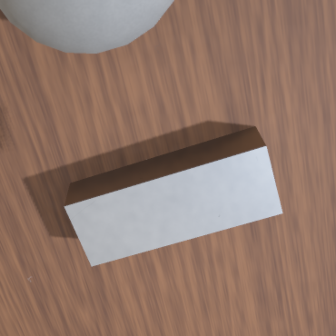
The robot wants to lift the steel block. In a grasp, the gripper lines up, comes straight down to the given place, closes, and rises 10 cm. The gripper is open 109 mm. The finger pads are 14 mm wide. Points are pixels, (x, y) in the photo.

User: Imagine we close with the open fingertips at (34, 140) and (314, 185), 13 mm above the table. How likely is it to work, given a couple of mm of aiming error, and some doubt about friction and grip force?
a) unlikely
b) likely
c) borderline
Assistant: c
